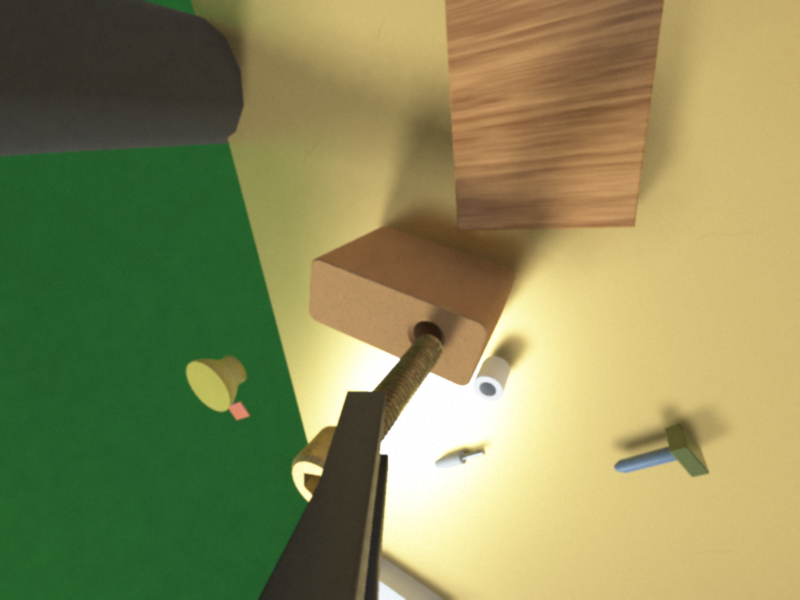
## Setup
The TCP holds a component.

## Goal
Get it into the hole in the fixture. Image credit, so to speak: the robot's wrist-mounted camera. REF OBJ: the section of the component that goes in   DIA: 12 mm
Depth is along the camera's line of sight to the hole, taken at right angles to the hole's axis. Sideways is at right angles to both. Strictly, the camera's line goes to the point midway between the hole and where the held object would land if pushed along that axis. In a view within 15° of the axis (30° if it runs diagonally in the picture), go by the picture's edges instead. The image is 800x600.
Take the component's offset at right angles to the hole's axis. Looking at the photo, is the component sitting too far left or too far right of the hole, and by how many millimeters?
Too far right, 3.8 mm
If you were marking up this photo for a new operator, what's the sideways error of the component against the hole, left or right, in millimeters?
Right, 3.8 mm
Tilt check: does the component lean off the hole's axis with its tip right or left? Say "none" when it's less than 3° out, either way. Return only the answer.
none
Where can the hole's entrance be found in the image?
(425,336)
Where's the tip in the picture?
(429,347)
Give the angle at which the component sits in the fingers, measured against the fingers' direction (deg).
24°
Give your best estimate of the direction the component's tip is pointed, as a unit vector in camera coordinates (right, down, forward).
[0.45, -0.38, 0.81]
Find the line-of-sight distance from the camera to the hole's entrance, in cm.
14.6 cm
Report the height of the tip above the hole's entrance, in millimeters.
3.0 mm
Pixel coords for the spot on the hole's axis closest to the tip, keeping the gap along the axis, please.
(422,340)
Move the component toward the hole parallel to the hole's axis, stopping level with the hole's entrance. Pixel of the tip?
(432,343)
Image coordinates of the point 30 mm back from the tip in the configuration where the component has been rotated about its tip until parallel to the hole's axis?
(396,392)
